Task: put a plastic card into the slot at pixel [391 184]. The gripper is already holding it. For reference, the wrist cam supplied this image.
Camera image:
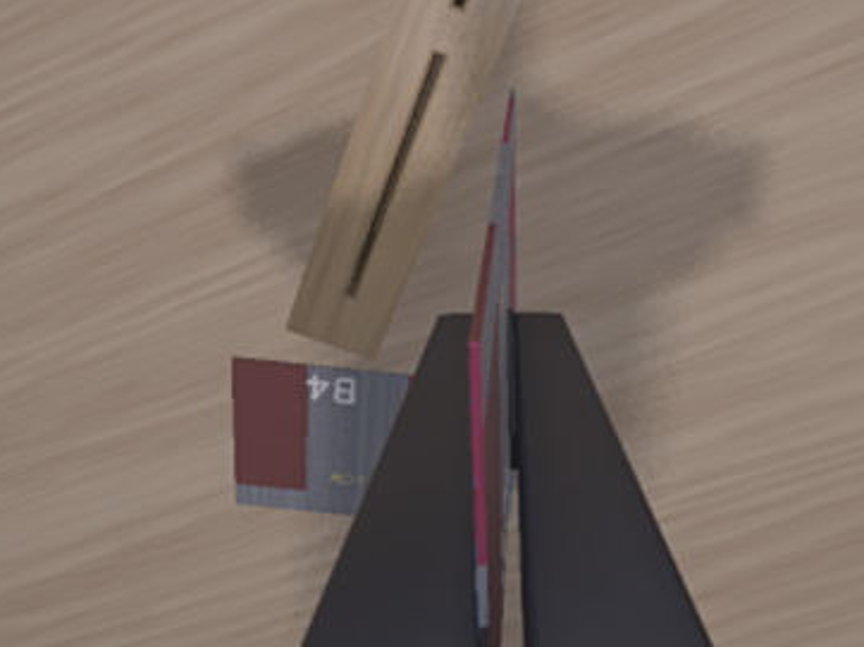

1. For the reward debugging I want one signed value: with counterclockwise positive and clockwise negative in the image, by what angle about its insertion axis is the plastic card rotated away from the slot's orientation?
22.9°

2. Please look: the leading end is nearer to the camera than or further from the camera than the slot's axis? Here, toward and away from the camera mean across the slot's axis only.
Further

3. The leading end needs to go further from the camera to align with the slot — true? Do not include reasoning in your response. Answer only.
No

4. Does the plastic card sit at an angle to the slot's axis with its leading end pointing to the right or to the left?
Right

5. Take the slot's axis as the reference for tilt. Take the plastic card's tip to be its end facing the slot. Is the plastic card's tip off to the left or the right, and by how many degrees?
The right, 2.6°

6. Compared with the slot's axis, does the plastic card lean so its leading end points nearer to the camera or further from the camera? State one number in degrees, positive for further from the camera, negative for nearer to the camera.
-0.5
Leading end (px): (513, 224)
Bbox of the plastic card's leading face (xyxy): [510, 96, 516, 336]
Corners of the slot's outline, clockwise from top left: (433, 55), (443, 59), (353, 298), (344, 295)
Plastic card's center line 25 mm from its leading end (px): (509, 283)
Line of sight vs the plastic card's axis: 23.0°
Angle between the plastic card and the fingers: 21.2°
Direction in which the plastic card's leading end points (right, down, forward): [0.08, -0.35, 0.93]
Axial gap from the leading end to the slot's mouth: 0.3 cm
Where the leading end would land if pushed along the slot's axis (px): (513, 219)
